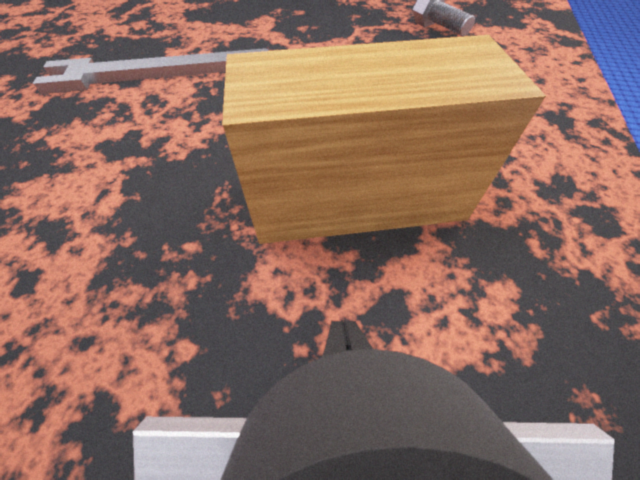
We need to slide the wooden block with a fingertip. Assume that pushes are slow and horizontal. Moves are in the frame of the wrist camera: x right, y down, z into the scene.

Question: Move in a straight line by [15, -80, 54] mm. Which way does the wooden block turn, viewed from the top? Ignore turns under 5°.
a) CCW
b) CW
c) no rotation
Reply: c

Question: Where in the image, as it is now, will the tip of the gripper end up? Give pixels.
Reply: [359, 191]

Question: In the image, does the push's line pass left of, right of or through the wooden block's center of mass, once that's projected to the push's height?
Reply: Through it

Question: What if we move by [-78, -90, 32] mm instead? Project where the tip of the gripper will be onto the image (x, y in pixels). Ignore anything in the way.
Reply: [213, 170]

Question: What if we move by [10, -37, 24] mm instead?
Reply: [355, 256]

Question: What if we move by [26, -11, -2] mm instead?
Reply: [394, 308]
